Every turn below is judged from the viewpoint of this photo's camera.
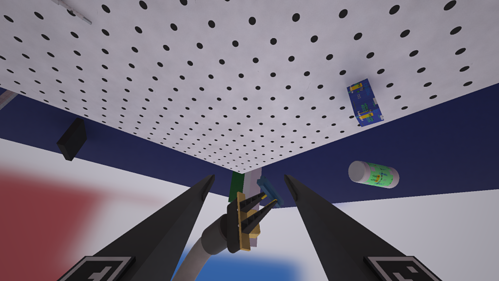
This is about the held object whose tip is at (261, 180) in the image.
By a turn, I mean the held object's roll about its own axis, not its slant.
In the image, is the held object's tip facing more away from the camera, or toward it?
toward
